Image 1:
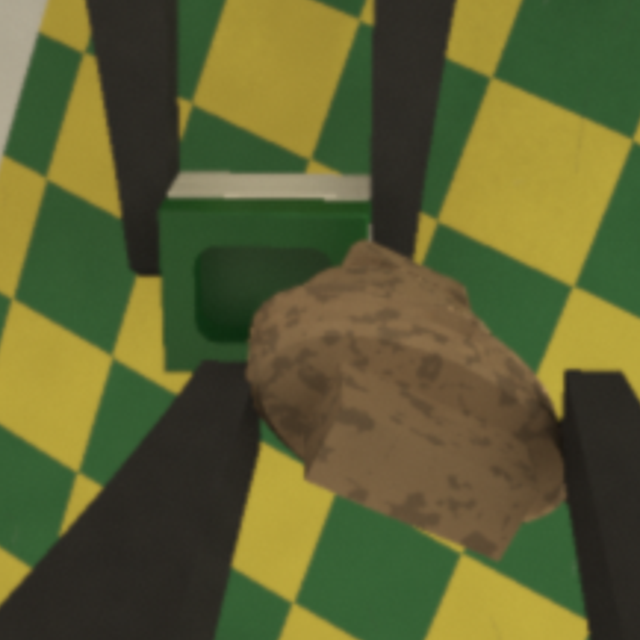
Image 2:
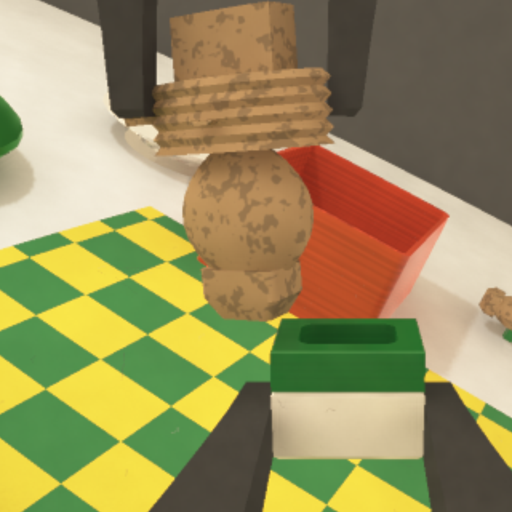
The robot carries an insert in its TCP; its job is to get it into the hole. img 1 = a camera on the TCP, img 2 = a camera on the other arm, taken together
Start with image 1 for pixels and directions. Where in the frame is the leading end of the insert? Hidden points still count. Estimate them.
(393, 289)
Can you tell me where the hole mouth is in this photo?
(263, 296)
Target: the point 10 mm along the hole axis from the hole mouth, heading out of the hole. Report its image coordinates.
(256, 318)
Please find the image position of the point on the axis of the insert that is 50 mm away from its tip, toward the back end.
(415, 435)
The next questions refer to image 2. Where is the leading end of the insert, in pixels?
(255, 314)
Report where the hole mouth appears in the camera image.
(348, 333)
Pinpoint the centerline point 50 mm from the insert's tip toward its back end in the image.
(234, 74)
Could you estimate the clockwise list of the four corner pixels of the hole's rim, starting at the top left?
(301, 323), (395, 323), (398, 344), (297, 344)
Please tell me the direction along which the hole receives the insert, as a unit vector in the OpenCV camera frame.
[0.00, 0.96, 0.28]
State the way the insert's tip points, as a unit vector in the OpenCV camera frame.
[0.06, 0.96, 0.27]
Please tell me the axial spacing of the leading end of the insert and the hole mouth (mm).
5.0 mm
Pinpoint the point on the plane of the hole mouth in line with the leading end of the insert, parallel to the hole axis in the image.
(255, 337)
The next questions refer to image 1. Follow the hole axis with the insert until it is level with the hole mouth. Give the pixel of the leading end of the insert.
(393, 278)
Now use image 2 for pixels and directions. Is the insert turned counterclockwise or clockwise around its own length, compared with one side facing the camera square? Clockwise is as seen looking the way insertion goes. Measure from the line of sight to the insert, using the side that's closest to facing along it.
Clockwise
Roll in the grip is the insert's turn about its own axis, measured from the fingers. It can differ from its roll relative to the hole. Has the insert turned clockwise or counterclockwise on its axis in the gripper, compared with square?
Clockwise
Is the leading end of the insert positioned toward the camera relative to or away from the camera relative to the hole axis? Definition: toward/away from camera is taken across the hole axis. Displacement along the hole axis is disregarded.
Toward
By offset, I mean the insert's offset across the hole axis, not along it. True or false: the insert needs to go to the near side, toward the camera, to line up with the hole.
False
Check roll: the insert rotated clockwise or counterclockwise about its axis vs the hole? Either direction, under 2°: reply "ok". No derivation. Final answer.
Clockwise
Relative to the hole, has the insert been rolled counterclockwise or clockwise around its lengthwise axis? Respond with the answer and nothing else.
Clockwise
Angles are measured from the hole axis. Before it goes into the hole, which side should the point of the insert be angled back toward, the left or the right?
It should be angled back toward the left.
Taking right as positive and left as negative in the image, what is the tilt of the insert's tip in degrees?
4°
